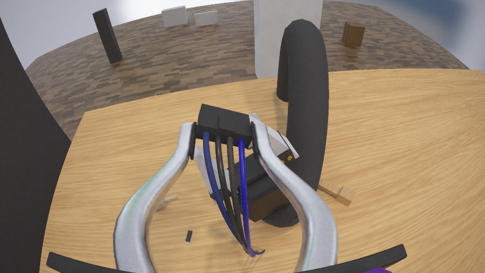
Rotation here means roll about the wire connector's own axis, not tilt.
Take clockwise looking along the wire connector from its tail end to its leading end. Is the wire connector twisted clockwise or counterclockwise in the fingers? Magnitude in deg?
17° clockwise
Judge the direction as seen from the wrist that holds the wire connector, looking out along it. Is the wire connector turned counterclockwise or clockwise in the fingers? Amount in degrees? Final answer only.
17° clockwise
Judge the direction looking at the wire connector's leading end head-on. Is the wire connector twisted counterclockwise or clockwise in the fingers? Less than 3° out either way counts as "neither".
Counterclockwise
